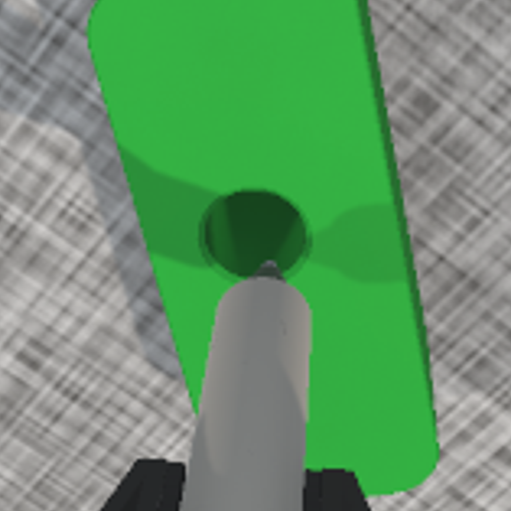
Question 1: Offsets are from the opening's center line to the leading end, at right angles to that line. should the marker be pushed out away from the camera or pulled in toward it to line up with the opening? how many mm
pulled in toward the camera, 2.3 mm
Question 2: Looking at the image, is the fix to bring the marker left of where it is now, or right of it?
The fix is to bring it left.
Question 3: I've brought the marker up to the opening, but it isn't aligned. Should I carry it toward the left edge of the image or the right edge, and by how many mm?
The left edge, 3.2 mm
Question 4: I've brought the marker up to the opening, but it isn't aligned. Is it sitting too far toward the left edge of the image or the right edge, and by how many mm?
The right edge, 3.2 mm
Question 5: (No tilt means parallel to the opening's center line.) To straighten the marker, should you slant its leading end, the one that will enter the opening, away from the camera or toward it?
toward
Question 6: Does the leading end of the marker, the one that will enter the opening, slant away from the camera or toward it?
away
